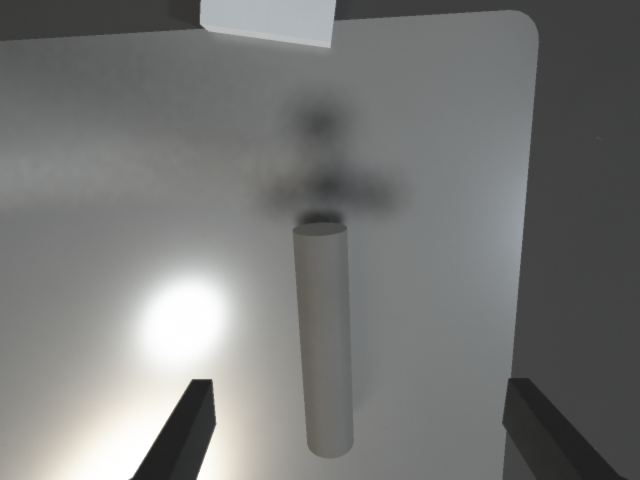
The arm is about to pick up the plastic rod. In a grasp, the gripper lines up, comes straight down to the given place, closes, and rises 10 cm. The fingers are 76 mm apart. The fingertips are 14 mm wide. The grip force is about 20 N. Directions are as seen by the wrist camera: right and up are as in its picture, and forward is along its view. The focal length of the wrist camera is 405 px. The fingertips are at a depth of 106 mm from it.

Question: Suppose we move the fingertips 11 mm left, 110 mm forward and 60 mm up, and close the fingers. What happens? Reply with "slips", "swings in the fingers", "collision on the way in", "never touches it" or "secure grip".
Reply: never touches it

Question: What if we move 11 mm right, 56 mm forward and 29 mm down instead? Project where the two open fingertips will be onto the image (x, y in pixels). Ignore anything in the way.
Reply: (277, 419) and (467, 418)

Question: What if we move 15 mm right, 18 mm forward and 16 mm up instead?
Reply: (277, 326) and (525, 325)
